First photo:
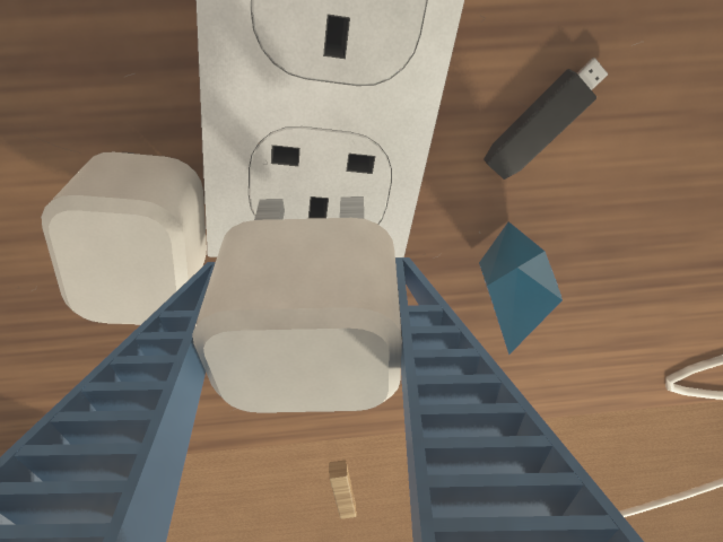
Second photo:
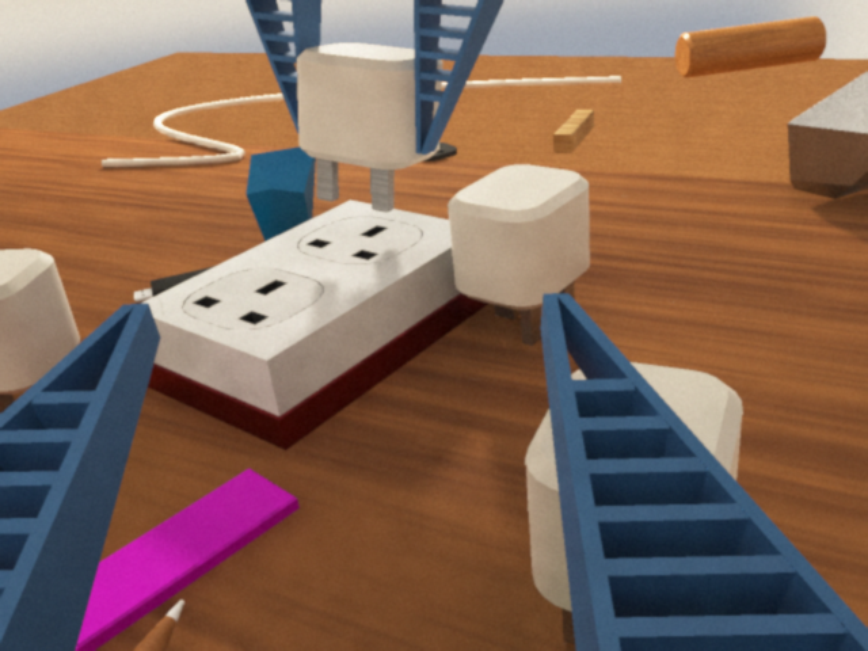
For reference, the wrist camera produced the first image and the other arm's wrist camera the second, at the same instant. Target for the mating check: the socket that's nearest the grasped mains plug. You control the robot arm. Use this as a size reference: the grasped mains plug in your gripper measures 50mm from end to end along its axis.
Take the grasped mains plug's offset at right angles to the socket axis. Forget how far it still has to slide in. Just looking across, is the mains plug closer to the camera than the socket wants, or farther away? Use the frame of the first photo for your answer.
farther away

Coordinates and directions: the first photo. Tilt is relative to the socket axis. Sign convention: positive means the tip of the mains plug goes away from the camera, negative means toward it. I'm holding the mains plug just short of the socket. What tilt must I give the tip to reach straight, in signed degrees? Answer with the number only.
8

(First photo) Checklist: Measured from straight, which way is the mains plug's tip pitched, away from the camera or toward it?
The tip is pitched 8° toward the camera.

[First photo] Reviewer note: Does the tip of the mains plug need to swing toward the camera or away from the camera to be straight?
The tip needs to swing 8° away from the camera.

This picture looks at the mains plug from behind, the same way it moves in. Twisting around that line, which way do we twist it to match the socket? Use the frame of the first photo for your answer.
Clockwise.

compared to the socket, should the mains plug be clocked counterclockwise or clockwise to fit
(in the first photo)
clockwise

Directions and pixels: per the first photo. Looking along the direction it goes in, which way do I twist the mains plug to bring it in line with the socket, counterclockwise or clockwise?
Twist it 10° clockwise.

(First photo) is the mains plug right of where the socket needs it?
no

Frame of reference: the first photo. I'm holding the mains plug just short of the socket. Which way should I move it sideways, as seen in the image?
Right.

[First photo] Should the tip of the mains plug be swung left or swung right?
It should be swung left.
